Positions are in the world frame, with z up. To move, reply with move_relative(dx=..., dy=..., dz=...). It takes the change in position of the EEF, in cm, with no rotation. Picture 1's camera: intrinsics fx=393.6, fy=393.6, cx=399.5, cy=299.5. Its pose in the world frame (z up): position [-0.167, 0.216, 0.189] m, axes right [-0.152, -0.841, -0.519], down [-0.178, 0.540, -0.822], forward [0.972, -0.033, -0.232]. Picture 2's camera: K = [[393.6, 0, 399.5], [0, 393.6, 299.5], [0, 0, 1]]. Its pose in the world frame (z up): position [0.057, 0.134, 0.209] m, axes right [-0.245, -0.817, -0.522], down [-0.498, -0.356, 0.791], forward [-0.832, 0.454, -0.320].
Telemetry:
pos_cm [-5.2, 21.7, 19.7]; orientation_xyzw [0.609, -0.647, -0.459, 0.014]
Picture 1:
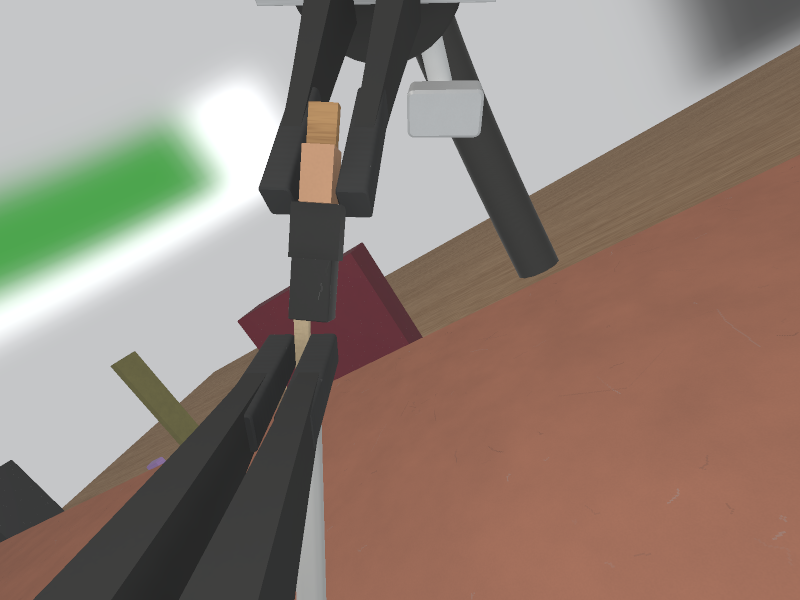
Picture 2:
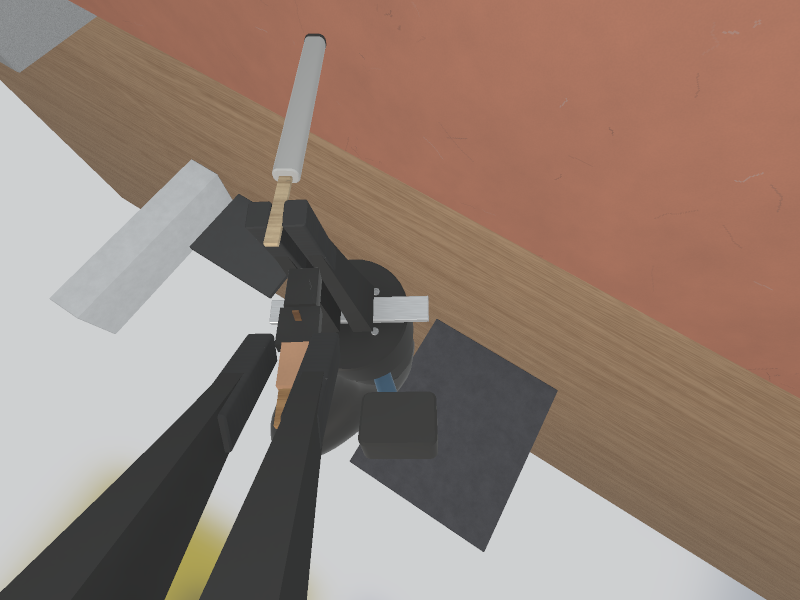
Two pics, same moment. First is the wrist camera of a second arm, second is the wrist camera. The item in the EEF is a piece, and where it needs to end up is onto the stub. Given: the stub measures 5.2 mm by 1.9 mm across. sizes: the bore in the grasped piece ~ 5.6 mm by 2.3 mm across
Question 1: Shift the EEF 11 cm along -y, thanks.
move_relative(dx=0.0, dy=-11.0, dz=0.0)
